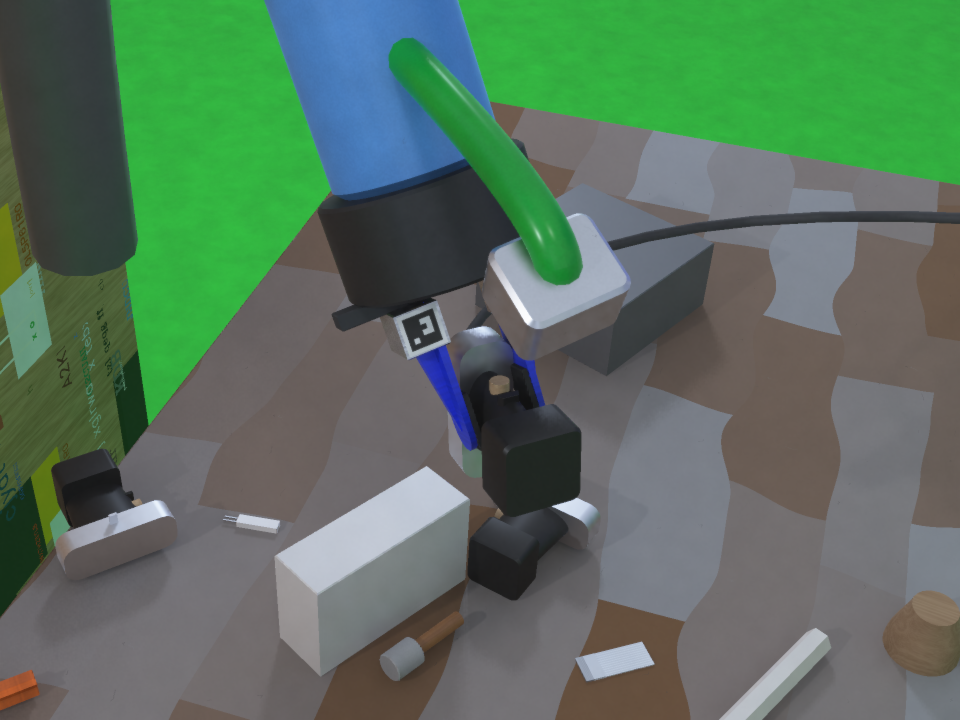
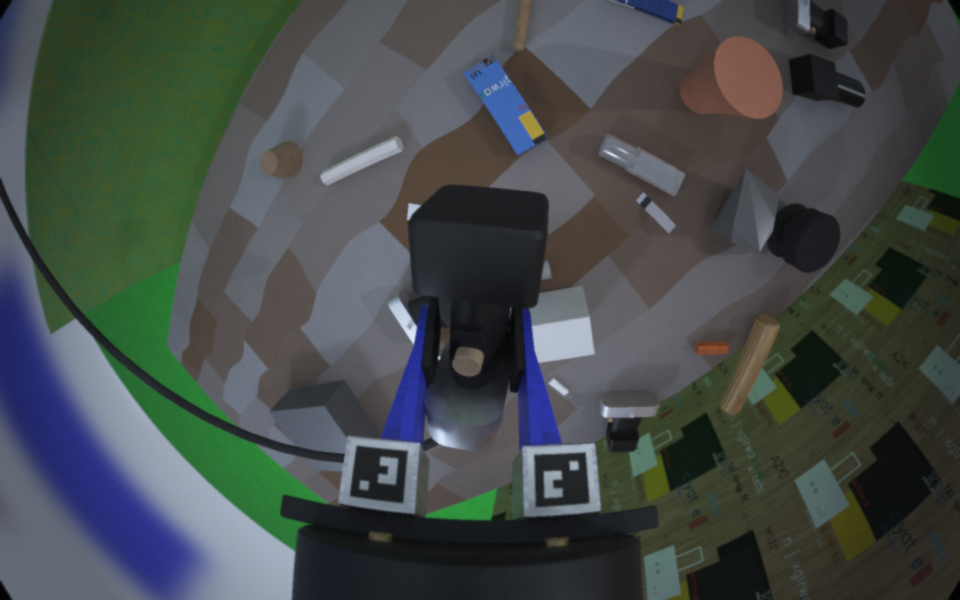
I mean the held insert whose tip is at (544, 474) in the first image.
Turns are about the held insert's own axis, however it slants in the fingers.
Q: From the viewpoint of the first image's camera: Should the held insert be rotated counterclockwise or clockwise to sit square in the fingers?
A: counterclockwise

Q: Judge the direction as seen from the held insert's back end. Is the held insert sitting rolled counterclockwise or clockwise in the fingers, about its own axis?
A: counterclockwise
